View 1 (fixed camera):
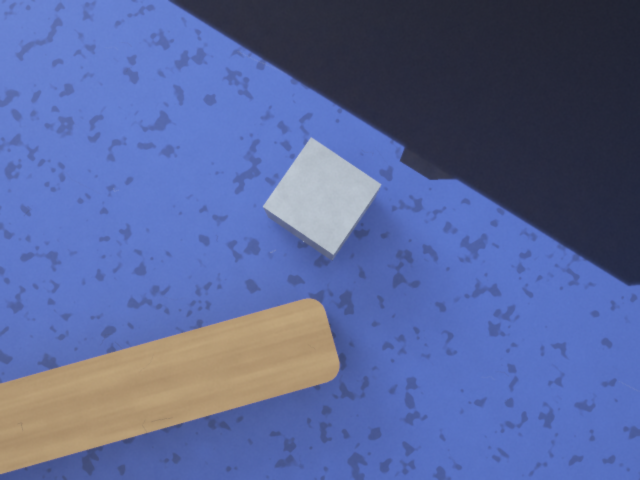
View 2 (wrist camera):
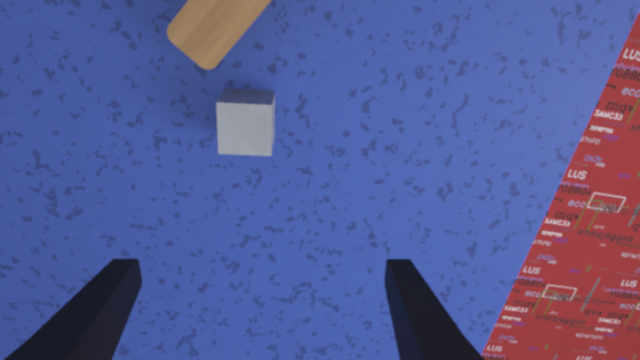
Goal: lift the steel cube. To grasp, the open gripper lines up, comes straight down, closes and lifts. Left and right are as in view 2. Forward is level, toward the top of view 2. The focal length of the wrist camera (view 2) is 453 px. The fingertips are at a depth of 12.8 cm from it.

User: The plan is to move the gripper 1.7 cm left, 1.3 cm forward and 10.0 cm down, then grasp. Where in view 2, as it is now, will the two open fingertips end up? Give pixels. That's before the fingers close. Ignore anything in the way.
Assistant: [168, 115] and [316, 117]

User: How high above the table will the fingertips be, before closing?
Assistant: 3.5 cm

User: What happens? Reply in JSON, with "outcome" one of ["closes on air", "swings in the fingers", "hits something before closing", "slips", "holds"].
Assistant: {"outcome": "closes on air"}

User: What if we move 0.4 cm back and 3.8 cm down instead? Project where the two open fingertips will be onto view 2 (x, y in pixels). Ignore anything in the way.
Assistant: [176, 213] and [367, 213]

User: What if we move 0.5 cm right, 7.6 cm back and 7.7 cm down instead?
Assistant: [225, 298] and [361, 297]

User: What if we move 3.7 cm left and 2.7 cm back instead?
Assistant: [33, 344] and [262, 342]

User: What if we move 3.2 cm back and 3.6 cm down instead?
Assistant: [184, 279] and [364, 278]

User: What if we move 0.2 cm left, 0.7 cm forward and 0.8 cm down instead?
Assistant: [136, 234] and [374, 235]

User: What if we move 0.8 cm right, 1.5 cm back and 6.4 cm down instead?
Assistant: [215, 205] and [377, 206]

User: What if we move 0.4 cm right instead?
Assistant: [156, 269] and [400, 269]

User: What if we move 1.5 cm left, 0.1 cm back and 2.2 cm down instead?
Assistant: [115, 232] and [328, 232]
